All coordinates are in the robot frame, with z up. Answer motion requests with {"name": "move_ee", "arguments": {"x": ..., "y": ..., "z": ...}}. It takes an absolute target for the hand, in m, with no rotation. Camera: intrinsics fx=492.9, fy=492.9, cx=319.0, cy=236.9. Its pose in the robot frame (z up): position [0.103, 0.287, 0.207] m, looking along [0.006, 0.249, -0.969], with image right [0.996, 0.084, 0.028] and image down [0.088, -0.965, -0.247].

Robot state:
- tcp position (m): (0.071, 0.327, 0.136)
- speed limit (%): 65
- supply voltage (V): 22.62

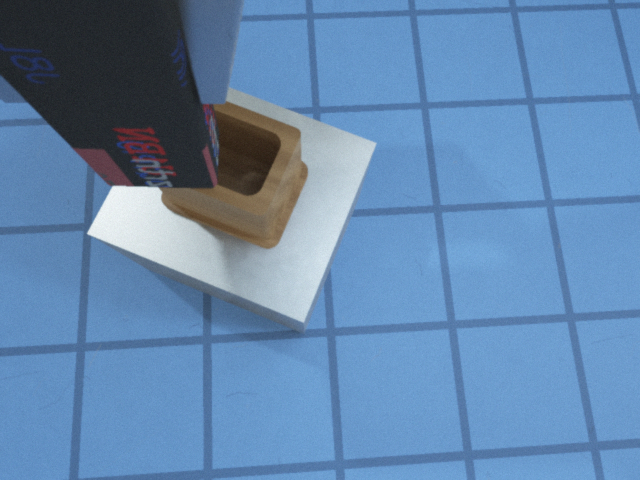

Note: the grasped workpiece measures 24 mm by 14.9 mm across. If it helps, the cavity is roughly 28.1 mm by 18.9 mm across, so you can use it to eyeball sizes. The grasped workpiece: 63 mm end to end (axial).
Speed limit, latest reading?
65%

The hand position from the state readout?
(0.071, 0.327, 0.136)

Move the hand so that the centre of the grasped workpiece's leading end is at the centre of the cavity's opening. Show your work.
Now at (0.071, 0.327, 0.136)
Move by (0.009, 0.010, -0.016)
x: 0.071 + 0.009 = 0.080
y: 0.327 + 0.010 = 0.337
z: 0.136 - 0.016 = 0.120
Answer: {"name": "move_ee", "arguments": {"x": 0.080, "y": 0.337, "z": 0.120}}
